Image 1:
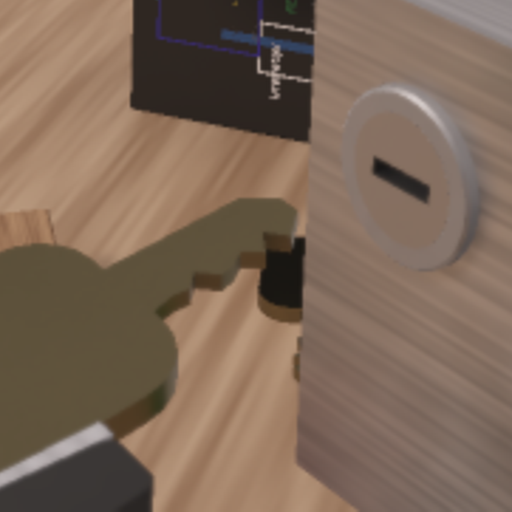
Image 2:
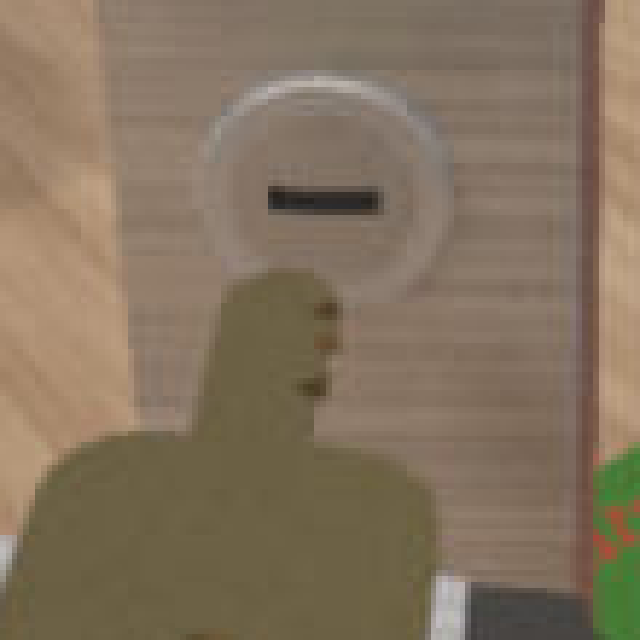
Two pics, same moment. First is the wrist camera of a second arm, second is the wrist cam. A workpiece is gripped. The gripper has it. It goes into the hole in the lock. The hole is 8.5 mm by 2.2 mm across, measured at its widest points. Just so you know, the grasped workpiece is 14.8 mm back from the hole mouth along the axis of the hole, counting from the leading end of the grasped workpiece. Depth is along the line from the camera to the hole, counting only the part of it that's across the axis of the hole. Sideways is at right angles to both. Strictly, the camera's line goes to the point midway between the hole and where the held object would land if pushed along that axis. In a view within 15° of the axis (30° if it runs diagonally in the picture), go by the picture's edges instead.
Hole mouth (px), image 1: (400, 179)
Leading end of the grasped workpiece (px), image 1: (289, 212)
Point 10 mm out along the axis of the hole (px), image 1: (329, 210)
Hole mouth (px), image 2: (324, 200)
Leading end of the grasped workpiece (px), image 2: (292, 280)
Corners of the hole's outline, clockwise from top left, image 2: (266, 187), (380, 188), (381, 214), (268, 213)
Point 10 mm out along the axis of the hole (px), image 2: (308, 263)
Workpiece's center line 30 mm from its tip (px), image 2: (228, 573)
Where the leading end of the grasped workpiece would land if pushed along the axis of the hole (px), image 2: (316, 185)
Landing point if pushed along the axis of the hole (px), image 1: (398, 166)

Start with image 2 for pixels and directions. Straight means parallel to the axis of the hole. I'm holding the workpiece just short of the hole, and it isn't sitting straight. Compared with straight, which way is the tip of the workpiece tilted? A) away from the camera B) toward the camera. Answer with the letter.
B

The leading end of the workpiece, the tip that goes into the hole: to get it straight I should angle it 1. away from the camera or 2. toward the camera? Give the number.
1

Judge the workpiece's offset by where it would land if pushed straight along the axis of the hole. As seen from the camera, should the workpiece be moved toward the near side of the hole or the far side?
far

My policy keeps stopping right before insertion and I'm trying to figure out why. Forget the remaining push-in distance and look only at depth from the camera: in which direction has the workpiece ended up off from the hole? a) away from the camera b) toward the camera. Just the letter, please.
b

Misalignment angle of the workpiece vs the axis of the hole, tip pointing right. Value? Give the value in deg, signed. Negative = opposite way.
-1

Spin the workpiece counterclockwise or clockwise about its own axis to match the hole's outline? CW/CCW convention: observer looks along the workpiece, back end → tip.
Counterclockwise

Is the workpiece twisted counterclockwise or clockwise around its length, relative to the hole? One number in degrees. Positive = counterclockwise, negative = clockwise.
-5
